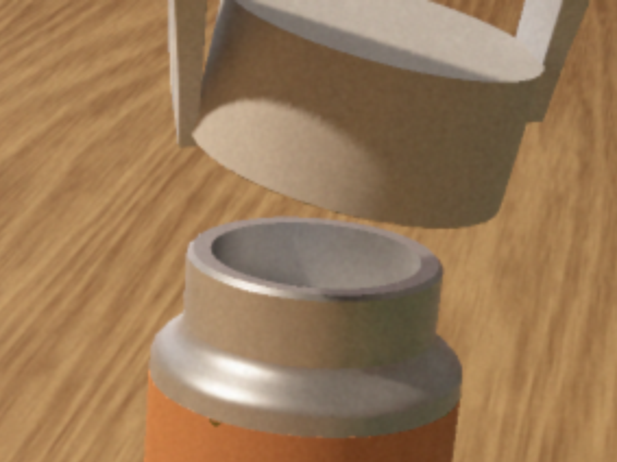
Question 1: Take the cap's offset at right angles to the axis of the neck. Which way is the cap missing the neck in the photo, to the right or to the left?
It's missing it to the right.
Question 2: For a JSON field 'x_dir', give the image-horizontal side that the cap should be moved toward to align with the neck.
left
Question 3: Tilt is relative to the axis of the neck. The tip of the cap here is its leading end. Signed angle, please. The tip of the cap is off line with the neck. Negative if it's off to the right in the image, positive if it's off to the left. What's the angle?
9.9°
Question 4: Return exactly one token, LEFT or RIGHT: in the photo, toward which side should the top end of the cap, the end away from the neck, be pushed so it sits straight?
LEFT
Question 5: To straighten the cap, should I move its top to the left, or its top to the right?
Top to the left
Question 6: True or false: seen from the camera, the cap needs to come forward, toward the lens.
False
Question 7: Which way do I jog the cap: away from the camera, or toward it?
away
